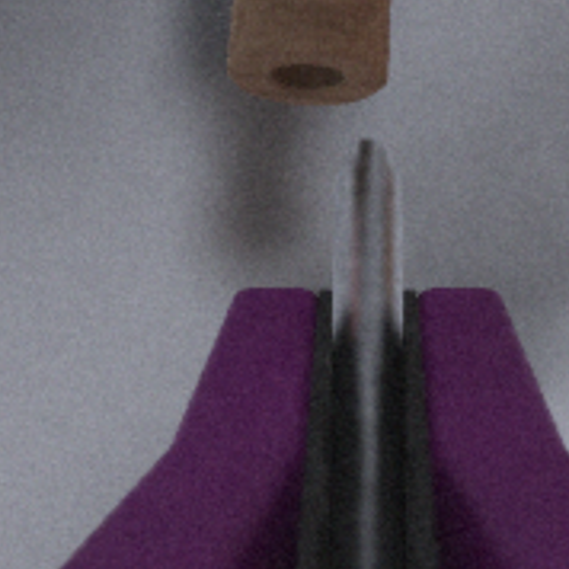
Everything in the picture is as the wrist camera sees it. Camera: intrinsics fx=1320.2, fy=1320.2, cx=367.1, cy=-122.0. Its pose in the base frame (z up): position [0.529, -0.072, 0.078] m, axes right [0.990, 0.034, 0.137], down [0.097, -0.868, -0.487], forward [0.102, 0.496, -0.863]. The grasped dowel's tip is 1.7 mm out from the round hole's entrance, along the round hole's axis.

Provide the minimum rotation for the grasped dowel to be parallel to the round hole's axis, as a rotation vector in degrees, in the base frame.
[2, 0, -2]
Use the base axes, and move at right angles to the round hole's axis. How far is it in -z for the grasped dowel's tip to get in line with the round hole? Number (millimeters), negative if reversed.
-8.6
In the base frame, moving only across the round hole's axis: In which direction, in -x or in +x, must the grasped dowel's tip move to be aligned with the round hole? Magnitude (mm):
5.6 mm -x
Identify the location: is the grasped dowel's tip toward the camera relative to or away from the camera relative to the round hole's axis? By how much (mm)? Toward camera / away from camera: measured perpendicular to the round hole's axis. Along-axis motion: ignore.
9.2 mm away
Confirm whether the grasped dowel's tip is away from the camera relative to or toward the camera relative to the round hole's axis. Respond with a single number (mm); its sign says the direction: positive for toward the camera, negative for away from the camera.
-9.2
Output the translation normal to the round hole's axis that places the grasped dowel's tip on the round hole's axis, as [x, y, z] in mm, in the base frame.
[-5.6, 0.0, 8.6]
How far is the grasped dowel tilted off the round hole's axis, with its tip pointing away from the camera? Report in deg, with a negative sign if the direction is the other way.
1
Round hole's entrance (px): (307, 79)
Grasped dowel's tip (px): (367, 145)
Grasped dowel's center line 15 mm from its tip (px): (367, 346)
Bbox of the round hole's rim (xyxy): [270, 65, 344, 93]
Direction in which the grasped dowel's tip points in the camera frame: [0.00, -0.86, 0.52]
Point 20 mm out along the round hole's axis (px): (290, 371)
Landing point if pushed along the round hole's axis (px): (368, 124)
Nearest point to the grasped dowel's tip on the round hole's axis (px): (306, 101)
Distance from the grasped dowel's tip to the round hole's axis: 10.3 mm
